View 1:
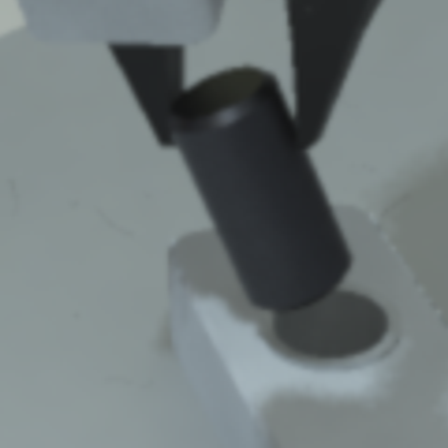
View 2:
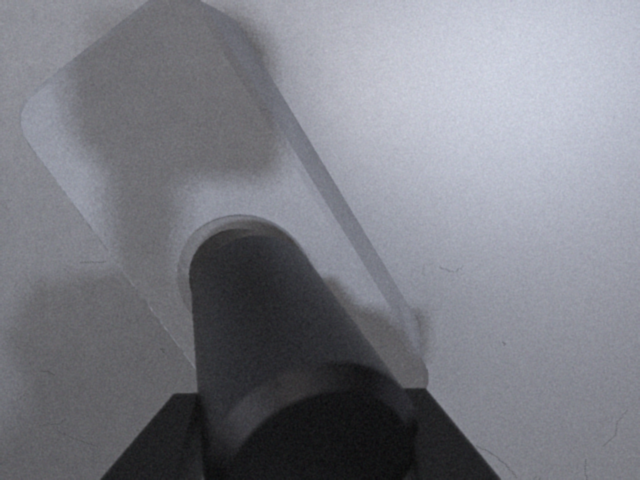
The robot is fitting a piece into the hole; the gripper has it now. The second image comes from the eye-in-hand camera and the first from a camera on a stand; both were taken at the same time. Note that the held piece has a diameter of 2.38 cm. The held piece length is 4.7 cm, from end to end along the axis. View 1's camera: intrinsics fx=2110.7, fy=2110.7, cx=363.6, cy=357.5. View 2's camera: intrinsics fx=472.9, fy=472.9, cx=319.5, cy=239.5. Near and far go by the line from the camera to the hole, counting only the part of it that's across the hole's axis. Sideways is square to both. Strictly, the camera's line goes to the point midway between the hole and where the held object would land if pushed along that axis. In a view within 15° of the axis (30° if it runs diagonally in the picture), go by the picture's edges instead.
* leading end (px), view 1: [302, 283]
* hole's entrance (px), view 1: [330, 322]
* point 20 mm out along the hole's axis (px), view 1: [331, 245]
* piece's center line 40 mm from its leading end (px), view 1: [230, 121]
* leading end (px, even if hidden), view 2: [254, 290]
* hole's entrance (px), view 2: [243, 282]
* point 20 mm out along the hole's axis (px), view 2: [215, 325]
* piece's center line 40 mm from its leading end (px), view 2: [306, 429]
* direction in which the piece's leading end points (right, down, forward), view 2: [-0.28, -0.30, 0.91]
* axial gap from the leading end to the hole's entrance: 11.9 mm
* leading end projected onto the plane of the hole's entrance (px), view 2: [267, 268]
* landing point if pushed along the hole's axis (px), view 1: [302, 329]

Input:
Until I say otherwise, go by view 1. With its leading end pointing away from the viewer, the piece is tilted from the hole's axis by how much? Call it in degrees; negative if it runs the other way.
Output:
-5

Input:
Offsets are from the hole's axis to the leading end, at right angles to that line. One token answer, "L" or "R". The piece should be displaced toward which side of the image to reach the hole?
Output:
R

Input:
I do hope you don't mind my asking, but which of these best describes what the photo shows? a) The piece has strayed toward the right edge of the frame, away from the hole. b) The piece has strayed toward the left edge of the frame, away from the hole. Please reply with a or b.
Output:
b

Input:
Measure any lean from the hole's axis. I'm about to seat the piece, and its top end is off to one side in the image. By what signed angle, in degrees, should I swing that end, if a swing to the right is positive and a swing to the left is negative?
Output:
21°

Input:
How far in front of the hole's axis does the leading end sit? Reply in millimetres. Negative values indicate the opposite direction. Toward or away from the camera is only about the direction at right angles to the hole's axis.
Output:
+2.4

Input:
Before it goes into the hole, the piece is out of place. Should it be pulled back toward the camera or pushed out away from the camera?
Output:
Pushed out
